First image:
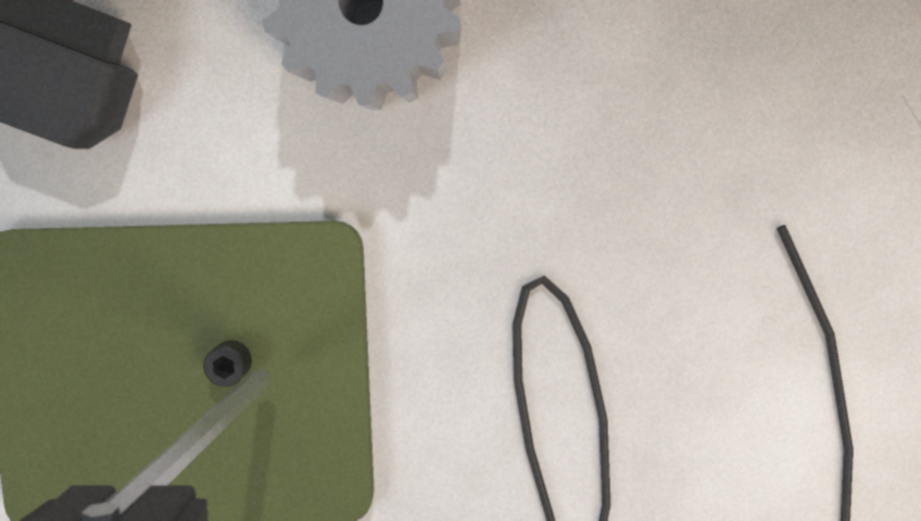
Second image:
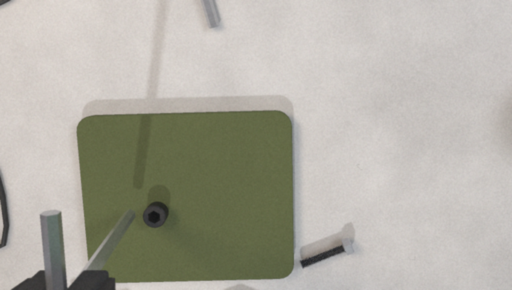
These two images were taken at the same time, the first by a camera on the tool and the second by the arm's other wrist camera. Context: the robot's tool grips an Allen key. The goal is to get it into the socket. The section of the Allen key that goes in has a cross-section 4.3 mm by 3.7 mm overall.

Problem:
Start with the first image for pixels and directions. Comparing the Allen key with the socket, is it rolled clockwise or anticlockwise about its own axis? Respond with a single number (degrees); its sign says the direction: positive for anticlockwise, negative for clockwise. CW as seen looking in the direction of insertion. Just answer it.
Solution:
-2

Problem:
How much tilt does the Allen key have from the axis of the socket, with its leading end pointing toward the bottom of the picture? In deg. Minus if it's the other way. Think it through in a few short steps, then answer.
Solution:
Leading end at (261, 378)
50 mm back along its center line: (164, 468)
If it were straight, that would be at (179, 475)
The difference has a component of 7.3 px toward the top of the picture
At about 6.54 px/mm, that's 7.3 / 6.54 = 1.1 mm
Its rear end leans asin(1.1 / 50) = 1° that way, so its leading end points toward the bottom of the picture
=> 1

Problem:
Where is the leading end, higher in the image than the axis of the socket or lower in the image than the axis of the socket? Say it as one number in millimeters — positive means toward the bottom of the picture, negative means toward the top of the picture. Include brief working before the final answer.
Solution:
Leading end at (261, 378), socket at (223, 367)
Gap along the axis ≈ 1.7 mm
Pushed straight in, it lands at (263, 375)
Its miss has a component of 8.4 px toward the bottom of the picture
Scale that way ≈ 4.66 px/mm
Offset = 8.4 / 4.66 = 1.8 mm
=> 1.8
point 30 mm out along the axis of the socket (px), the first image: (173, 414)
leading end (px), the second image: (130, 214)
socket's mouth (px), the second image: (154, 217)
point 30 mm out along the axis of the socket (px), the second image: (132, 247)
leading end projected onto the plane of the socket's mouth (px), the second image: (131, 212)
